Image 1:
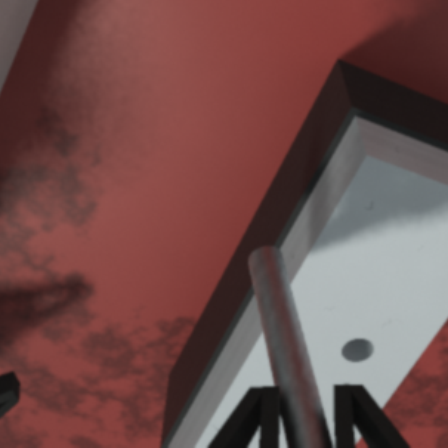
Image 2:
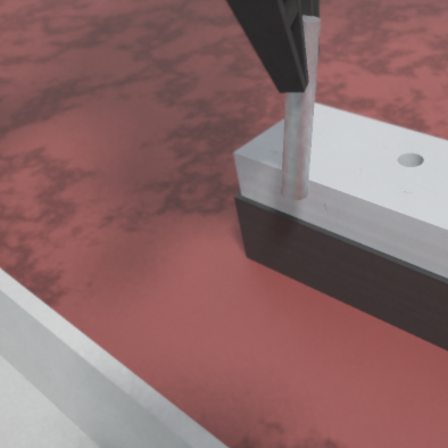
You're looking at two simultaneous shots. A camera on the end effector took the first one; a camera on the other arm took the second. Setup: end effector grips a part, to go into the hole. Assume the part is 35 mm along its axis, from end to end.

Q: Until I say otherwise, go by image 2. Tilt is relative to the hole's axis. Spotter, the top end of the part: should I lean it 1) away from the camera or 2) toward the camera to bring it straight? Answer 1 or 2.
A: 2
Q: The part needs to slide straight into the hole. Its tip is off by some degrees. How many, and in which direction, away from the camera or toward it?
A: 7 degrees, toward the camera.
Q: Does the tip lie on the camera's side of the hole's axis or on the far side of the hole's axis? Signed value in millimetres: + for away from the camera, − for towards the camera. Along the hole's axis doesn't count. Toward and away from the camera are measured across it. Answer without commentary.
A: -11
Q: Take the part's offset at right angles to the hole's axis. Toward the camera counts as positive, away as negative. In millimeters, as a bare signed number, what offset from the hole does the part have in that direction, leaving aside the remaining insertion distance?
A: 11
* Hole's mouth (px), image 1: [357, 350]
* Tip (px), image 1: [265, 258]
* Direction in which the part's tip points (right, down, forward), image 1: [-0.24, -0.55, 0.80]
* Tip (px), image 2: [294, 193]
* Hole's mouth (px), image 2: [410, 160]
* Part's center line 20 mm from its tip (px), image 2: [300, 99]
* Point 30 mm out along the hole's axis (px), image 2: [412, 25]
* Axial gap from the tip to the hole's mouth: 1 mm
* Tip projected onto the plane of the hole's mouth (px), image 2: [294, 196]
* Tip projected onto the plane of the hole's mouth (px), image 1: [265, 255]
